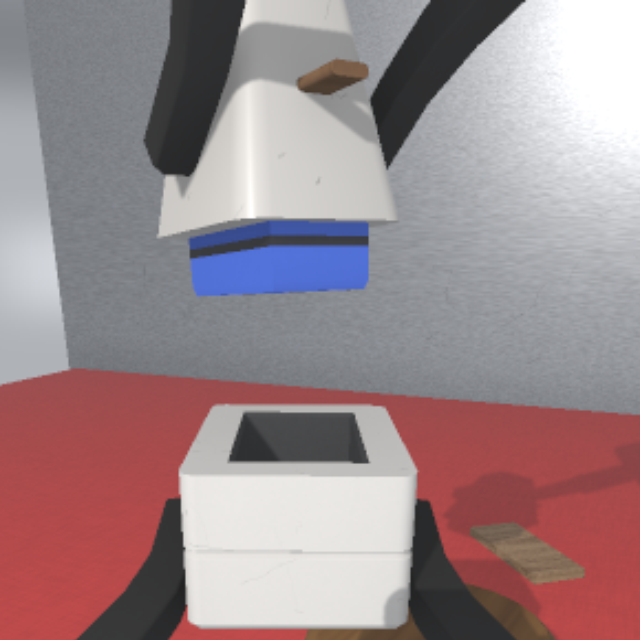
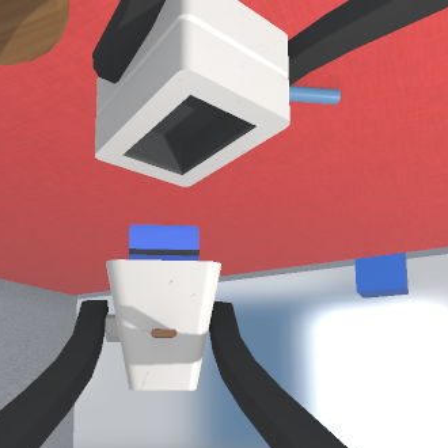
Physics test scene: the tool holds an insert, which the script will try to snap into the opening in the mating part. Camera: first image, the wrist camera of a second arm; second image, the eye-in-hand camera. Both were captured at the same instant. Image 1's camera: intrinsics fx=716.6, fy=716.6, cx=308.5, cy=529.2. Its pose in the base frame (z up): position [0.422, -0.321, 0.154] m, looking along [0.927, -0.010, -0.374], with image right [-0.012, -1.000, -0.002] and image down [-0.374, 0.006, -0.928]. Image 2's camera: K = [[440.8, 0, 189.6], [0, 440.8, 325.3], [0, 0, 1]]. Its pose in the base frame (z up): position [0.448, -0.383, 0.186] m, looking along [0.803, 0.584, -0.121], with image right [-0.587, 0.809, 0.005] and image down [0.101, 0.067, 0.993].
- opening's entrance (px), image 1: [298, 434]
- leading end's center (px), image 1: [275, 292]
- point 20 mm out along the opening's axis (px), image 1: [299, 304]
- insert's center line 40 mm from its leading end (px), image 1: [262, 20]
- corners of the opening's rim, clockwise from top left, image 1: [247, 412], [350, 413], [364, 461], [233, 460]
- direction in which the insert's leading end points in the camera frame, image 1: [0.04, 0.95, 0.31]
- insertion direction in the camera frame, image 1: [-0.01, 0.93, 0.38]
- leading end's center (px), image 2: [163, 238]
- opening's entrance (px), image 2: [185, 141]
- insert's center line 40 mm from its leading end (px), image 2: [162, 378]
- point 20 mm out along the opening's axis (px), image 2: [185, 215]
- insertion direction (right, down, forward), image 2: [0.00, -0.99, 0.13]
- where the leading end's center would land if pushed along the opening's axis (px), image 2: [164, 170]
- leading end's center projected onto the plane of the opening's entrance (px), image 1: [276, 411]
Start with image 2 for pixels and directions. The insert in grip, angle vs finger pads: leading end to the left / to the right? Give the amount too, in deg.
0 degrees
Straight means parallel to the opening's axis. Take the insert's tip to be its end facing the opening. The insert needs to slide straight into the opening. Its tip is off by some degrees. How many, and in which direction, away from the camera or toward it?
5 degrees, toward the camera.
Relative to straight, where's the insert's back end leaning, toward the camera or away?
It's leaning away from the camera.
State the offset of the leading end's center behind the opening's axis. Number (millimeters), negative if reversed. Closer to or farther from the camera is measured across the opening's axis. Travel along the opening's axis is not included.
15.9
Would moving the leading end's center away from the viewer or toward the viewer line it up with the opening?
toward
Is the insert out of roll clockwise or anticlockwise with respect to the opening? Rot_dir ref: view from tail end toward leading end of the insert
anticlockwise
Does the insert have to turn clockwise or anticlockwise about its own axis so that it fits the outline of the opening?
clockwise
